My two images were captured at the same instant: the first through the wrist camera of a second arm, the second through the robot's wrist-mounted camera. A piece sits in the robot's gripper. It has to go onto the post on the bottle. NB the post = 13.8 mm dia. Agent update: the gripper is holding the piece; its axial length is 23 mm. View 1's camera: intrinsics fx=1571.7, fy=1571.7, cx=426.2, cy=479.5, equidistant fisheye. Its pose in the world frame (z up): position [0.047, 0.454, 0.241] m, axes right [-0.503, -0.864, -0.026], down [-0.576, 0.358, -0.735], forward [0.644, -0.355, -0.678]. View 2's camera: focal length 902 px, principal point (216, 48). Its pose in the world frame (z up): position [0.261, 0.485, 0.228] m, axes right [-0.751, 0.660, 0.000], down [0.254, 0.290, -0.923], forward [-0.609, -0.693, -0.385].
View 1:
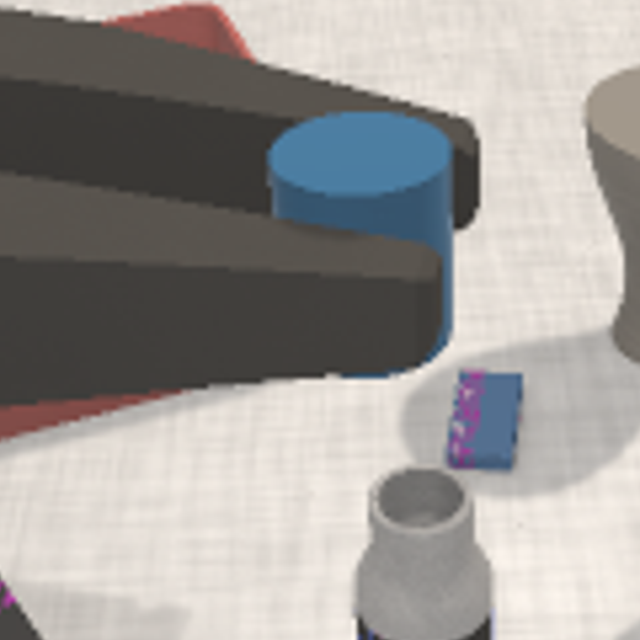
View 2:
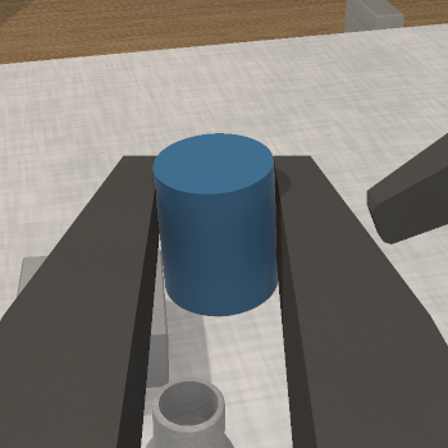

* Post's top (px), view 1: (420, 497)
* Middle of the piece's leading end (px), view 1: (367, 331)
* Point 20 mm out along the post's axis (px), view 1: (415, 377)
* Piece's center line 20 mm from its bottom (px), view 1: (361, 178)
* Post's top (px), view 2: (188, 402)
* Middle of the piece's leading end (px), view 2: (221, 280)
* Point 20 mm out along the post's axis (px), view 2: (187, 317)
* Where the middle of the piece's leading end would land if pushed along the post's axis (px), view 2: (221, 419)
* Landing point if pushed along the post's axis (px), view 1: (379, 526)
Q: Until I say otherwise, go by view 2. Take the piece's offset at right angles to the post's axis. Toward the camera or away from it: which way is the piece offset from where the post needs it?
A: Toward
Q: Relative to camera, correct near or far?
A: Far
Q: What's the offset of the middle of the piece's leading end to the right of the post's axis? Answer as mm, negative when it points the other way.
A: +6.1
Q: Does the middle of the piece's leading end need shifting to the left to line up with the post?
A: Yes
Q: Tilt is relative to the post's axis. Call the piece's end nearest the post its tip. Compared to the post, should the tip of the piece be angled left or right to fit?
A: Left.
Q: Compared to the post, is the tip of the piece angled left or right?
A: Right.
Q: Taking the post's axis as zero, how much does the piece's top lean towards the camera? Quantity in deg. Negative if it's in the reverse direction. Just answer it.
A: -0.1
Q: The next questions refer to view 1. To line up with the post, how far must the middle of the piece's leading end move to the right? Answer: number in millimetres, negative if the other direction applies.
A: +5.4
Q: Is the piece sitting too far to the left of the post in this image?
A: Yes
